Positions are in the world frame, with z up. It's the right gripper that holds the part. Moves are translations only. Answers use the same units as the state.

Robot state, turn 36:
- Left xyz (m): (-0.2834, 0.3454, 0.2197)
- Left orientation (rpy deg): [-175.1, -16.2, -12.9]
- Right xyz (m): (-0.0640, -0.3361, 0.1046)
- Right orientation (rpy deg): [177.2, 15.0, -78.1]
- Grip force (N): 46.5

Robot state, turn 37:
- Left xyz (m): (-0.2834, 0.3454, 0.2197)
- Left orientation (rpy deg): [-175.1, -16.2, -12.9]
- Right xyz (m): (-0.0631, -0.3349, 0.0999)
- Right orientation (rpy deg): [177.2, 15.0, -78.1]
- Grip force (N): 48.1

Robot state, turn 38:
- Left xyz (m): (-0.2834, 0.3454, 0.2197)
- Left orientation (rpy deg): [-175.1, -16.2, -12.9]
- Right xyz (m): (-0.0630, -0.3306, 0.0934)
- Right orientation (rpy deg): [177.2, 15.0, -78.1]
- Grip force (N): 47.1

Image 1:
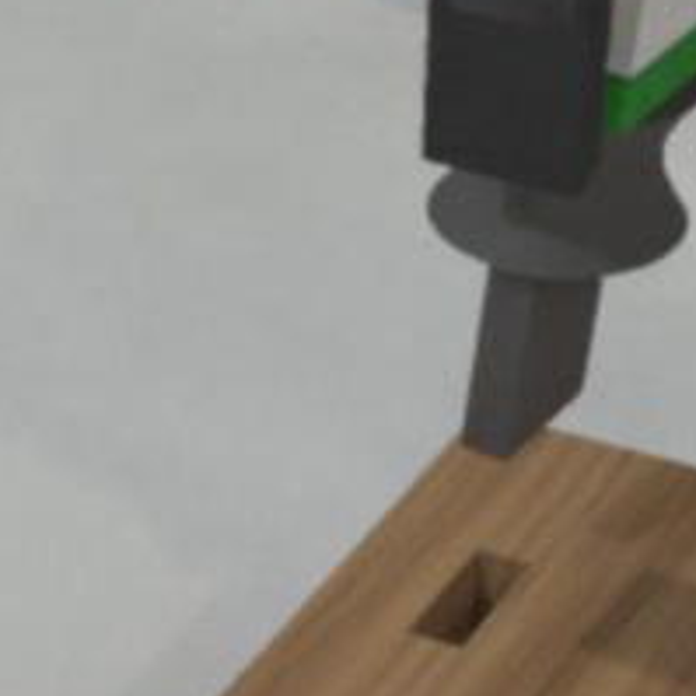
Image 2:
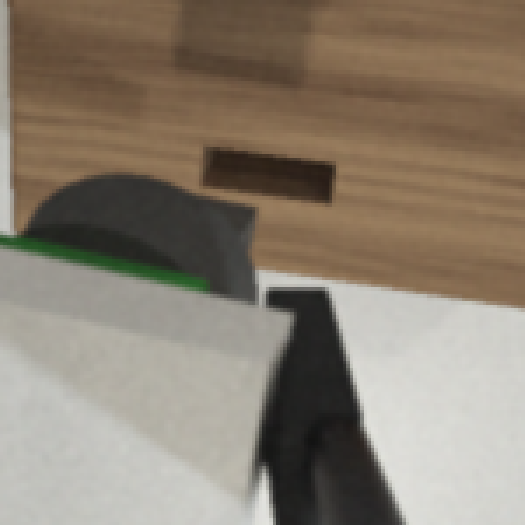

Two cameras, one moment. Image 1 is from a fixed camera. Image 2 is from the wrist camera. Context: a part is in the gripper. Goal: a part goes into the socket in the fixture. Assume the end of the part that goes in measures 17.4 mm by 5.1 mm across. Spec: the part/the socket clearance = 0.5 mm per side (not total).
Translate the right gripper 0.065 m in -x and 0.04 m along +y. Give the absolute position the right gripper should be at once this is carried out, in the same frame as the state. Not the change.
(-0.1280, -0.2906, 0.0934)
